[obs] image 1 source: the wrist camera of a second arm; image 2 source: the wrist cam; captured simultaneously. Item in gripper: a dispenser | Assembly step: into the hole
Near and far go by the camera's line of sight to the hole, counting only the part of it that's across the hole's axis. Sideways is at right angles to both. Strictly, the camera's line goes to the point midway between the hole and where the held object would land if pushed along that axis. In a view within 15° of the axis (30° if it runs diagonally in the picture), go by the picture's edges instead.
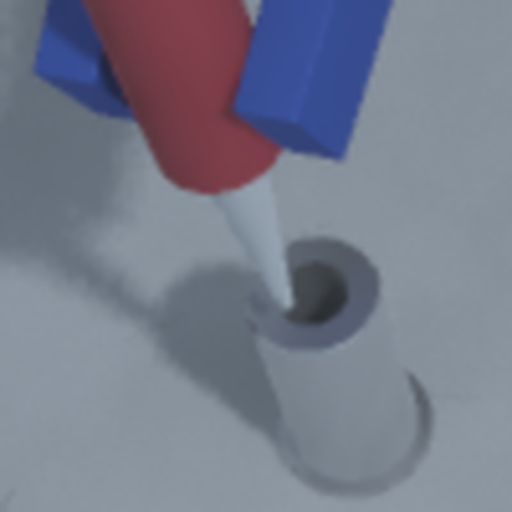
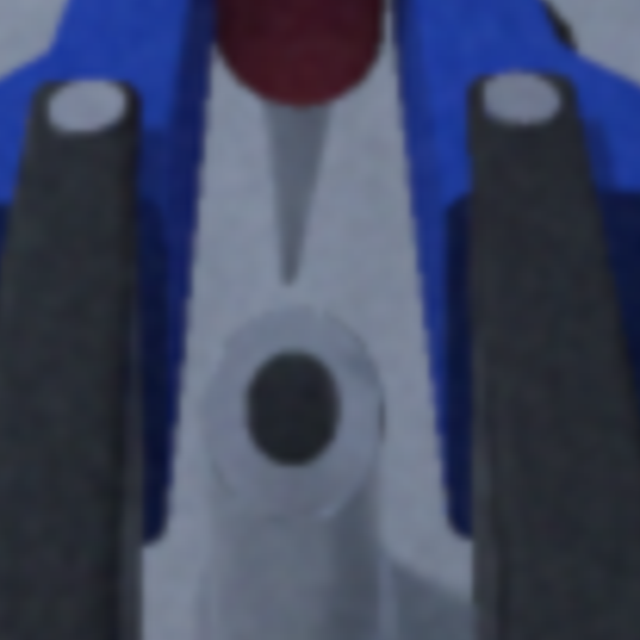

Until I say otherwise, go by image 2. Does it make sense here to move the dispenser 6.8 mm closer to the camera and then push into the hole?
No. Swing the dispenser's rear end 2.1 deg left, pivoting on its leading end. Then make that move, and slide it straight in.
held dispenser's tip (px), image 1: (286, 303)
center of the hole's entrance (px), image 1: (312, 294)
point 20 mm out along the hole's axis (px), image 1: (286, 215)
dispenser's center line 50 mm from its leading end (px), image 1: (195, 75)
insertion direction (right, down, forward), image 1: [0.04, 0.55, 0.83]
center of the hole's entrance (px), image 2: (292, 406)
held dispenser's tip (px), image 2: (288, 275)
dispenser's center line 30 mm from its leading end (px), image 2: (296, 78)
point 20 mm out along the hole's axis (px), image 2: (291, 282)
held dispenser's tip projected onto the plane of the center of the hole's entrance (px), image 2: (289, 330)
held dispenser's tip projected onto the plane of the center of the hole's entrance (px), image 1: (298, 337)
